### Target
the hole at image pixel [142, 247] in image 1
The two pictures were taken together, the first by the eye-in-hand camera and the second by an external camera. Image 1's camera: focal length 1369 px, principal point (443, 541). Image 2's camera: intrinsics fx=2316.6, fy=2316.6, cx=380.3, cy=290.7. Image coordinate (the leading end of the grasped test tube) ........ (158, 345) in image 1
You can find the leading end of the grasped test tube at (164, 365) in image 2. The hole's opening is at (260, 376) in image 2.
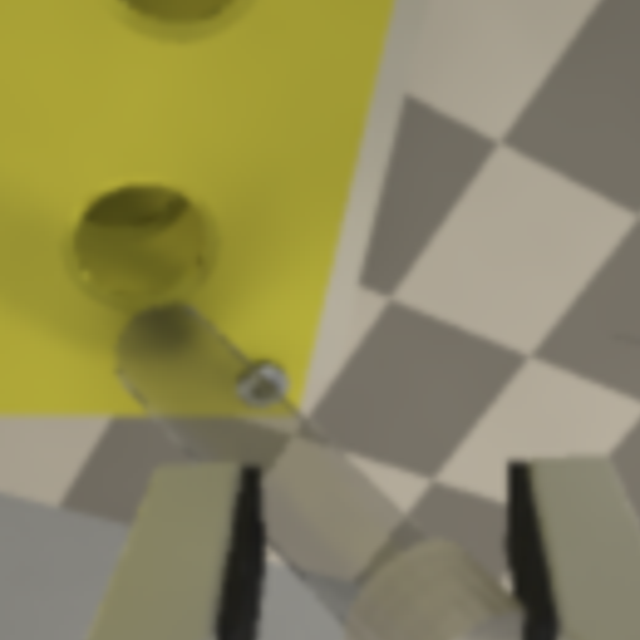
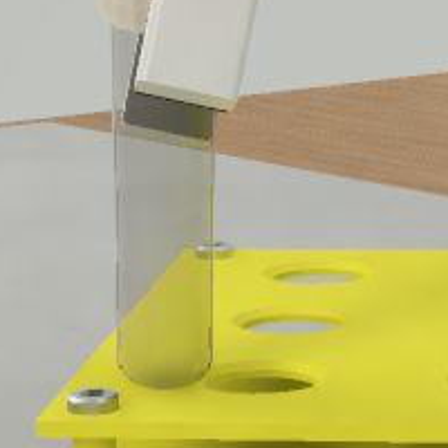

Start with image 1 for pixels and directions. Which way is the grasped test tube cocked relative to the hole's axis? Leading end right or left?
left

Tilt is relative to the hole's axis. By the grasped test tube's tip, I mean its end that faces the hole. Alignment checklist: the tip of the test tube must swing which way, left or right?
right

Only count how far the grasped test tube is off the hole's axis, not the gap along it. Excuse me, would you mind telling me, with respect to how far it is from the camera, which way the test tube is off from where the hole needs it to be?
Too far from the camera

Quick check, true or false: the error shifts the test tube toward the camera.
False

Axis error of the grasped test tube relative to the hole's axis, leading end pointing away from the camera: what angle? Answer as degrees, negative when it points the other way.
-1.6

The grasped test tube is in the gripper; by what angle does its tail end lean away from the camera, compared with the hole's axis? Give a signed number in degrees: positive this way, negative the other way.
1.6

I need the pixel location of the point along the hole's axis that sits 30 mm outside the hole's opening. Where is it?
(194, 430)

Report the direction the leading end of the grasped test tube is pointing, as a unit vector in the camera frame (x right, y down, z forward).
[-0.60, -0.58, 0.55]

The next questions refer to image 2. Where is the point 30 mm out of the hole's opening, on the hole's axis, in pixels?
(255, 129)

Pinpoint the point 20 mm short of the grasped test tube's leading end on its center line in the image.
(164, 220)

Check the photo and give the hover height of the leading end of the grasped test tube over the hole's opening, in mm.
2

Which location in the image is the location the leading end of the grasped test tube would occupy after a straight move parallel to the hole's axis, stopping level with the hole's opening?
(165, 380)

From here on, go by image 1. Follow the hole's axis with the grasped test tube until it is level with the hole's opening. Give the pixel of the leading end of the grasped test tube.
(155, 335)

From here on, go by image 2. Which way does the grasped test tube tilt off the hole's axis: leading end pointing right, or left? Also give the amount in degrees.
1.7° left

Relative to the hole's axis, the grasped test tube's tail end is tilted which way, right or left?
right
